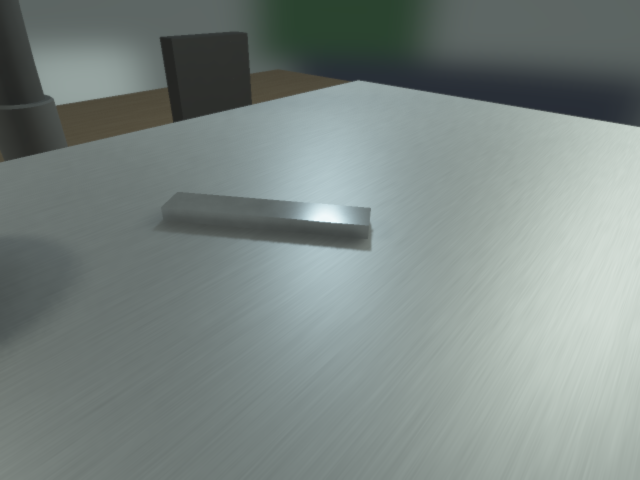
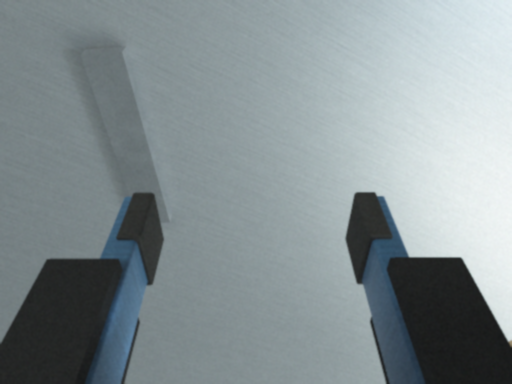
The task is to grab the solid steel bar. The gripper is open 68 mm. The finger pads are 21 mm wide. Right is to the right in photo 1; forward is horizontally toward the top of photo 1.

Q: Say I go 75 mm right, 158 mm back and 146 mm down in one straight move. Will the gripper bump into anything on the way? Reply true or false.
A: false
